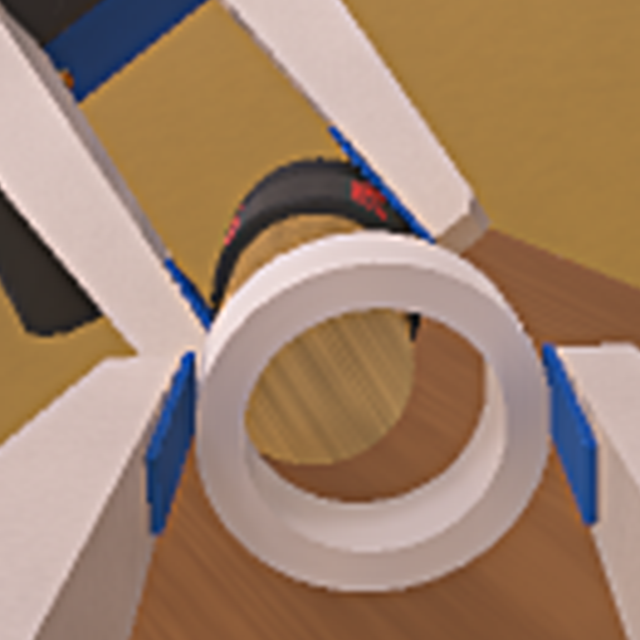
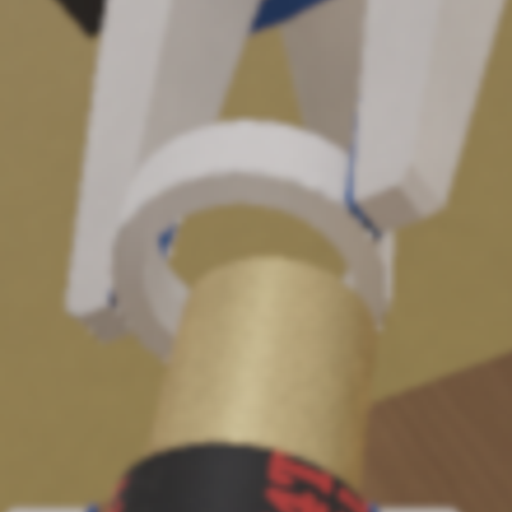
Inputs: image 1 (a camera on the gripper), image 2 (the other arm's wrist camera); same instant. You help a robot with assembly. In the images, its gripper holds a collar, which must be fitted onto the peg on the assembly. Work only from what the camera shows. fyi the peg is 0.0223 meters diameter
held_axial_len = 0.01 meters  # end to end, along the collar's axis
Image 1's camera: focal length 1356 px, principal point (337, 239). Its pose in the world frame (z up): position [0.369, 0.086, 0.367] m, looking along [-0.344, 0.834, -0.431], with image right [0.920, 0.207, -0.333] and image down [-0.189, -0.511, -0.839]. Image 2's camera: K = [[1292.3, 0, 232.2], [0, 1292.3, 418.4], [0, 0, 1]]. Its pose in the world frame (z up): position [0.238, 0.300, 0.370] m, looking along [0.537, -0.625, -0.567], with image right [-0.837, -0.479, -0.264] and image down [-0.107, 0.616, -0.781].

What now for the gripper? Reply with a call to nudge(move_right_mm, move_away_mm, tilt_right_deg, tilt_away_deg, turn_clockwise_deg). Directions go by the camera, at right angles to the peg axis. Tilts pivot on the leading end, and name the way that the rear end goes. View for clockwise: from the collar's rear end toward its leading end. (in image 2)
nudge(4.4, -3.7, 2, -7, 0)
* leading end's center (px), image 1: (364, 391)
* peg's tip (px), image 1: (310, 367)
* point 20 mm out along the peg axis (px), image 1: (303, 437)
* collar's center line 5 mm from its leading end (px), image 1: (369, 412)
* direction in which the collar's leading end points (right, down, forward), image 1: [-0.09, -0.30, 0.95]
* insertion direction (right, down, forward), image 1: [0.01, -0.23, 0.97]
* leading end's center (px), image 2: (247, 289)
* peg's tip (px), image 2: (278, 328)
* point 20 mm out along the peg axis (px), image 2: (300, 208)
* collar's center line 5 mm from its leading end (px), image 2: (252, 262)
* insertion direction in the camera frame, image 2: [-0.15, 0.78, -0.60]
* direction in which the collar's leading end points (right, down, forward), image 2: [-0.11, 0.71, -0.69]
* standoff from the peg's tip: 8.6 mm
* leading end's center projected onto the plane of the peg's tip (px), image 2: (236, 342)
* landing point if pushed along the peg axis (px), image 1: (363, 364)
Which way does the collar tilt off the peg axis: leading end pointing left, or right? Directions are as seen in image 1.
left
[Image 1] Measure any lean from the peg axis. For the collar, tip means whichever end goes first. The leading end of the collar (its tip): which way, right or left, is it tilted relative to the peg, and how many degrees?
Left, 6°
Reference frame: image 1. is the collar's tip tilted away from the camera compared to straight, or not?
no
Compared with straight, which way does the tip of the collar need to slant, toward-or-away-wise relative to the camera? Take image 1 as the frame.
Away from the camera
